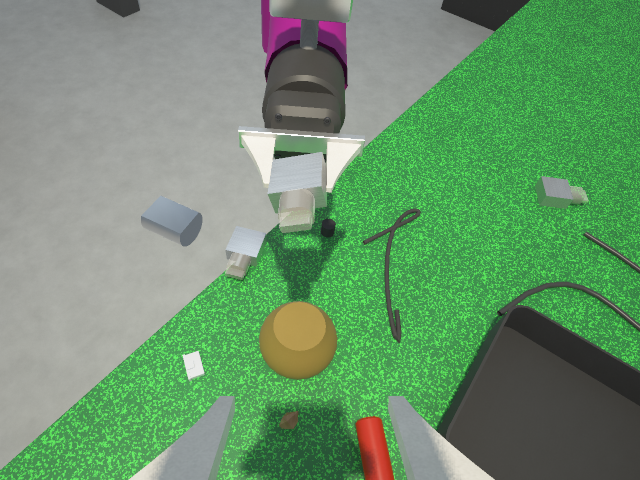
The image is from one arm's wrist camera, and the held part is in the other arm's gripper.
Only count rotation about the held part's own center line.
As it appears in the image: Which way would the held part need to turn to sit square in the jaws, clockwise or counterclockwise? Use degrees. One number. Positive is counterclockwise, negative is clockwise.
-17

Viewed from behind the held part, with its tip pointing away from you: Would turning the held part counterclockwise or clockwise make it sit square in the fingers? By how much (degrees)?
17 degrees counterclockwise
